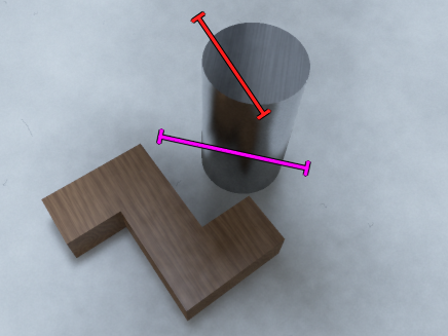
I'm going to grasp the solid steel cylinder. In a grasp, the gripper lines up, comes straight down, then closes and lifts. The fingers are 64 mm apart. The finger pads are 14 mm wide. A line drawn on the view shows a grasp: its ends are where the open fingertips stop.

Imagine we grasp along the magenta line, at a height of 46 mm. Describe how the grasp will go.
It slips out as the fingers close.
